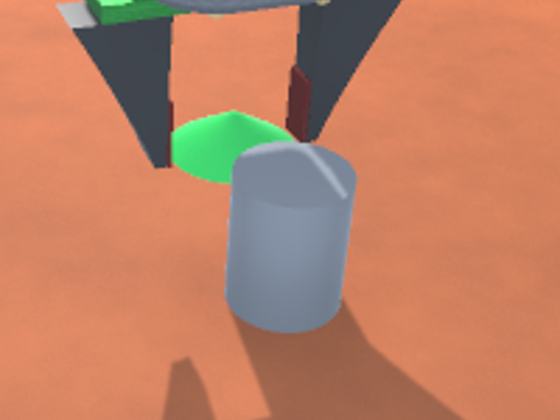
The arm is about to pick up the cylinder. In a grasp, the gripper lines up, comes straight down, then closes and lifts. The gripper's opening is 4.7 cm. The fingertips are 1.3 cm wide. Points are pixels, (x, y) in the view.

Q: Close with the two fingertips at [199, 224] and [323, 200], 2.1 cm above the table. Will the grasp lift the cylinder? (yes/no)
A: no
